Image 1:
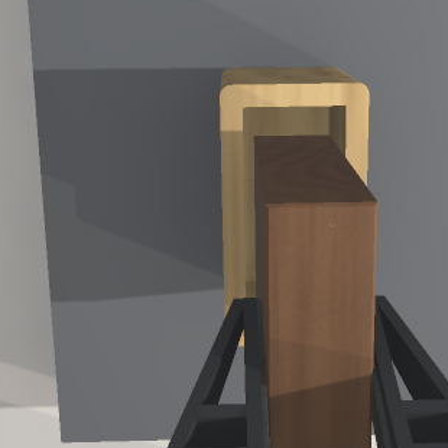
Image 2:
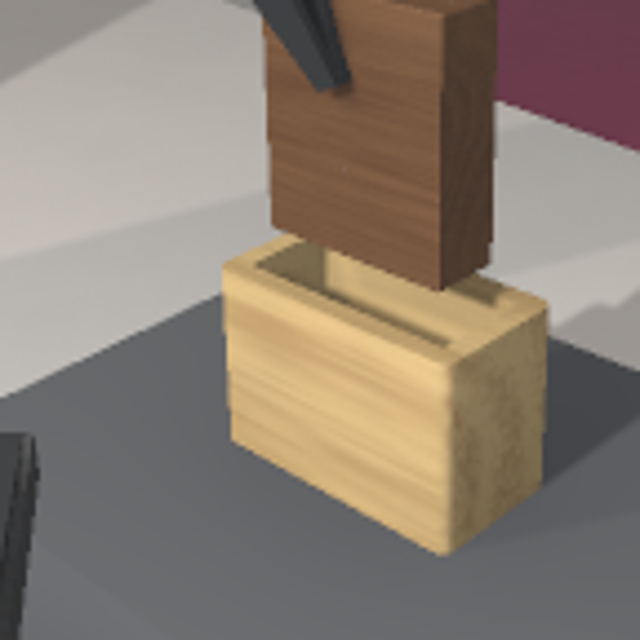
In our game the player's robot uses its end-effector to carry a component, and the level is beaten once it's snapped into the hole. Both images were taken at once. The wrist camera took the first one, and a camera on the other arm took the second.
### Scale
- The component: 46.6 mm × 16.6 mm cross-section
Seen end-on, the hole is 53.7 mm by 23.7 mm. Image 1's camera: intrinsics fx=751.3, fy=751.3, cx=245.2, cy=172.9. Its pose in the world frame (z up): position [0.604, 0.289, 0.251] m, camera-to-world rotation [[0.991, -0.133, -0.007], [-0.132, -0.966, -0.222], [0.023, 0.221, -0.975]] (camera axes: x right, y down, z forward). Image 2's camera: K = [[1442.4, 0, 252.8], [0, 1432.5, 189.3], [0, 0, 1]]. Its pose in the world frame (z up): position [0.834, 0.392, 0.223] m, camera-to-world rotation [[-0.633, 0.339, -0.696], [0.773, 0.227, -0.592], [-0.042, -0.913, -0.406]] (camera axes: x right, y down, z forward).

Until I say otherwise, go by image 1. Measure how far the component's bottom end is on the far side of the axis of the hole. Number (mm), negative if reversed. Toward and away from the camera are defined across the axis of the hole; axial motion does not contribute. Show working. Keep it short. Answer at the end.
Image 1: leading end at (291, 236), hole at (294, 219)
Image 2: leading end at (377, 246), hole at (379, 283)
Let g be the gap along the axis, d the offset away from image 1's camera, and s the offset to the right in image 1
s ≈ -1.7 mm
In image 1 it looks 3.4 mm out along the axis: 0.29 g + 0.96 d + 0.02 s = 3.4
In image 2 it looks 7.8 mm out along the axis: 0.88 g + 0.21 d - 0.42 s = 7.8
Solving: g = 7.8 mm, d = 1.2 mm
Answer: 1.2
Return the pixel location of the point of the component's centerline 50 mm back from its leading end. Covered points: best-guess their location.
(315, 331)
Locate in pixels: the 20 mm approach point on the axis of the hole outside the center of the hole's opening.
(302, 246)
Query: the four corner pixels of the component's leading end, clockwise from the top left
(256, 137), (326, 136), (324, 328), (258, 330)
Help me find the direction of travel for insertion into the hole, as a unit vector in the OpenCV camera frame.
[-0.02, -0.22, 0.98]
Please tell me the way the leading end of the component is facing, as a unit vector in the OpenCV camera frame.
[-0.02, -0.23, 0.97]
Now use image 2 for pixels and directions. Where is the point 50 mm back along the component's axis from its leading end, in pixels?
(375, 17)
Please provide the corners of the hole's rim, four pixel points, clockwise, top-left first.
(250, 264), (325, 229), (518, 304), (443, 348)
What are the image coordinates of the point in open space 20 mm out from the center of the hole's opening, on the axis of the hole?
(378, 197)
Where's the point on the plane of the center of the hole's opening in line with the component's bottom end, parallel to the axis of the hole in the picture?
(377, 279)
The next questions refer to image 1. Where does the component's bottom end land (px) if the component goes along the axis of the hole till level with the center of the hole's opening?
(288, 226)
